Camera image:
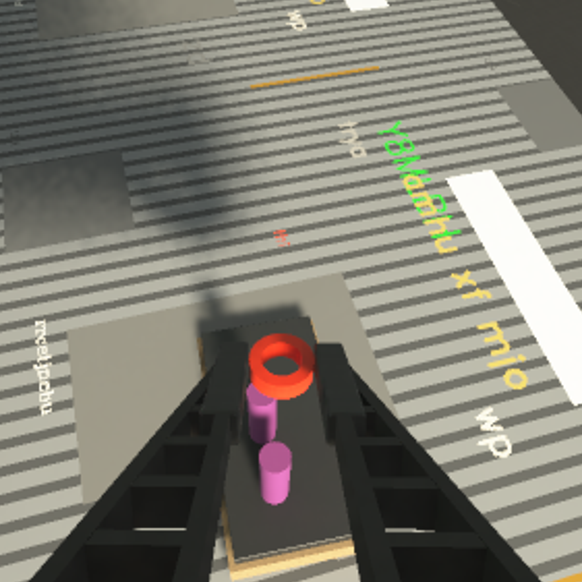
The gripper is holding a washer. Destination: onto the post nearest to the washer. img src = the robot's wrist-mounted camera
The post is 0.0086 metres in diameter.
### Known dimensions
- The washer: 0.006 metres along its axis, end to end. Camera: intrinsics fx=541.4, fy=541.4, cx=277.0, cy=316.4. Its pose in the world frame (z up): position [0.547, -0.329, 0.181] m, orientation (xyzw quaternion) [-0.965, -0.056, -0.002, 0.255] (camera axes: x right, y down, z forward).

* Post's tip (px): (261, 392)
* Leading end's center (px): (281, 372)
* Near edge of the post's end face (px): (261, 406)
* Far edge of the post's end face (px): (261, 379)
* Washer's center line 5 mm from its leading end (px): (281, 361)
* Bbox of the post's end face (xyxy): [246, 379, 276, 406]
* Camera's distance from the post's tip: 15.4 cm
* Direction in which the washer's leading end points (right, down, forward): [-0.03, 0.65, 0.76]
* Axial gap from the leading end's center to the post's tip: 13.6 mm
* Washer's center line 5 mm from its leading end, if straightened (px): (281, 362)
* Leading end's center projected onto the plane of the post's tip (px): (280, 396)

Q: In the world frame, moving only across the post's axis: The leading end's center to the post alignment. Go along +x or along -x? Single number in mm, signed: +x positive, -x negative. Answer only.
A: -5.3

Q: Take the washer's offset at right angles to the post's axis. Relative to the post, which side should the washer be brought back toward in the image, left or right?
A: Left

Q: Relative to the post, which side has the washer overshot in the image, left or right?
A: Right

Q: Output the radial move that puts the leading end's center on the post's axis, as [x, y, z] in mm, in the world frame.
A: [-5.3, 0.6, -0.2]

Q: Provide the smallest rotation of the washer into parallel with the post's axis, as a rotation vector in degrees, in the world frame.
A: [6, -1, 0]

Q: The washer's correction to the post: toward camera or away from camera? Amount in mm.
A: Away from camera, 1.1 mm.

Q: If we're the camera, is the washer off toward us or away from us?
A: toward us
